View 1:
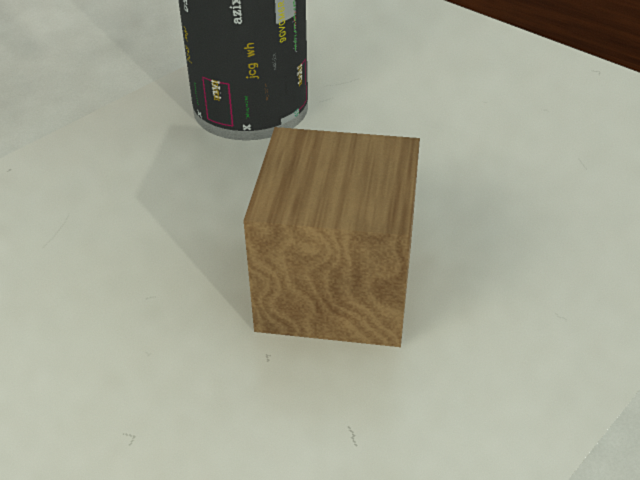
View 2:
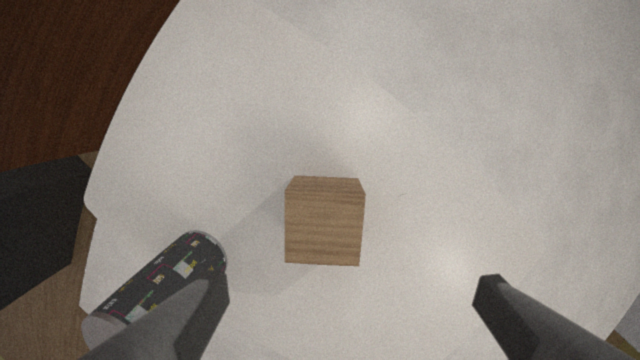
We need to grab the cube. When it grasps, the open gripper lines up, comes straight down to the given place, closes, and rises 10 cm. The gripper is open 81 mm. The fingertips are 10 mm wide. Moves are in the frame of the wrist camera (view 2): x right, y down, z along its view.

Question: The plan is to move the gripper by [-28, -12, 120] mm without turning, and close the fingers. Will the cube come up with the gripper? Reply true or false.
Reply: false

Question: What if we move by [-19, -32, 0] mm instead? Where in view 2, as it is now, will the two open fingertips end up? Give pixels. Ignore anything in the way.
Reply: [171, 187] and [430, 197]

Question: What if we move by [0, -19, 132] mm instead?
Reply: [281, 200] and [388, 203]

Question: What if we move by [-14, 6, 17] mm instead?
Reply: [209, 285] and [420, 295]

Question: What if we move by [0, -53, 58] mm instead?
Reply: [261, 143] and [422, 149]

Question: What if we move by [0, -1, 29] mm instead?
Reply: [249, 261] and [441, 265]

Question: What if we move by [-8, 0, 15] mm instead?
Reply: [220, 272] and [438, 279]

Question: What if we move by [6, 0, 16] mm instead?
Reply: [255, 274] and [468, 275]

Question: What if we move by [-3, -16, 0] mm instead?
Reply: [217, 239] and [472, 245]
